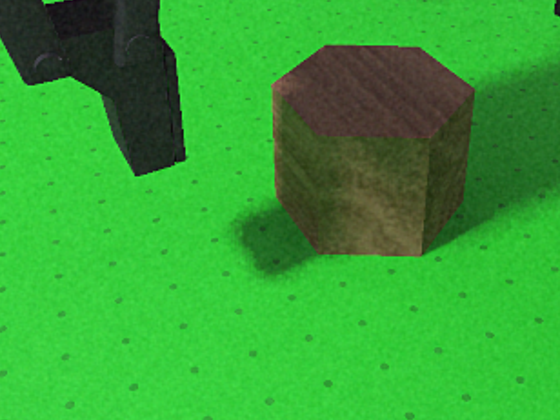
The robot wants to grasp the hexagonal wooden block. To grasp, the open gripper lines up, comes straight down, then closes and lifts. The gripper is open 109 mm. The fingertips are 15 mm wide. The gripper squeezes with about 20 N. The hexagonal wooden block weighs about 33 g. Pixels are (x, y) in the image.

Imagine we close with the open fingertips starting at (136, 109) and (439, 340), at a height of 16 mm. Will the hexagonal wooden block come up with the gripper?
No.
